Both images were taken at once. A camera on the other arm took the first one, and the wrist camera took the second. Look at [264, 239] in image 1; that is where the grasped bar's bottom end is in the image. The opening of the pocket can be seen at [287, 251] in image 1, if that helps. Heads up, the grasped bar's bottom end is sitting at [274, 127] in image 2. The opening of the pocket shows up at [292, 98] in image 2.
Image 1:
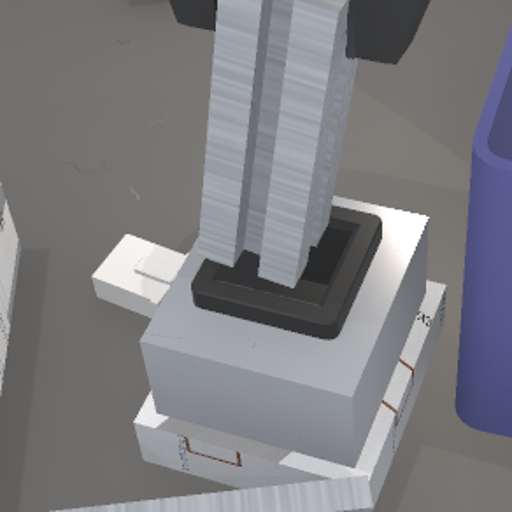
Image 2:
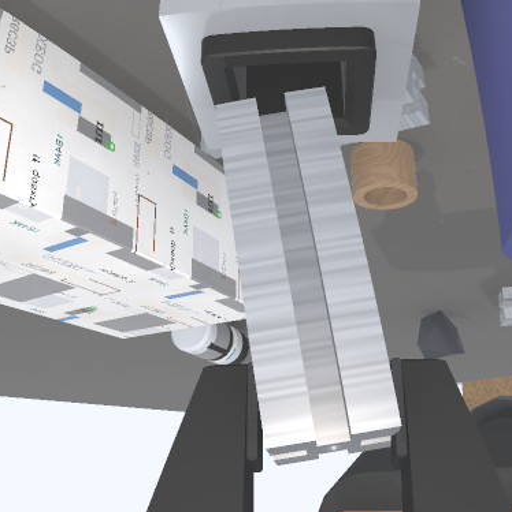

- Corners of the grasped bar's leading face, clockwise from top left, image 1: [236, 192], [328, 223], [293, 288], [197, 255]
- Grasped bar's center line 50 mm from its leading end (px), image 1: [291, 28]
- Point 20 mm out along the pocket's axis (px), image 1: [281, 179]
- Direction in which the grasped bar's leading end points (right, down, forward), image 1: [-0.10, 0.66, 0.75]
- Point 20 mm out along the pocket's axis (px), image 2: [295, 188]
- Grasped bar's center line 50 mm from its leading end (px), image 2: [320, 371]
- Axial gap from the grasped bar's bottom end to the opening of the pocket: 0.0050 m
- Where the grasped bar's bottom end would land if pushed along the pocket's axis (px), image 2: [274, 106]
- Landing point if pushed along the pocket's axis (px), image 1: [265, 256]
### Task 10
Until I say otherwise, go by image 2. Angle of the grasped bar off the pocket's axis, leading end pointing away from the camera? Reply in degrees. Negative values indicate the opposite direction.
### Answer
6
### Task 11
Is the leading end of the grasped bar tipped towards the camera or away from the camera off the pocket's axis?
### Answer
Away
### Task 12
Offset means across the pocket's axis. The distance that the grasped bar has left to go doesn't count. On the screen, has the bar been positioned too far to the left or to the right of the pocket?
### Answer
It has been positioned too far to the left.
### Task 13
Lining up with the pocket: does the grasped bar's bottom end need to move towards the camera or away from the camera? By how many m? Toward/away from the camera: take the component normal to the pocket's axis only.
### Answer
Towards, 0.0027 m
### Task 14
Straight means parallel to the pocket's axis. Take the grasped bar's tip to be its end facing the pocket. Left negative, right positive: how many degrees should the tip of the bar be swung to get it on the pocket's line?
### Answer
8°
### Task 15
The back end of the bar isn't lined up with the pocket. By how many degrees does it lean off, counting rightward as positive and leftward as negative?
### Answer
+8°
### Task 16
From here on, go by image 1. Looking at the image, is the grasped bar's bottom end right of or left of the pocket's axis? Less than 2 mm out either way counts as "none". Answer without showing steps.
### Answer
Left
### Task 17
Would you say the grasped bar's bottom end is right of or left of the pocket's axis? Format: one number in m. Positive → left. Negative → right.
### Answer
0.0044
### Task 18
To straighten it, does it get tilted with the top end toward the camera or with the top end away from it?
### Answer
Top toward
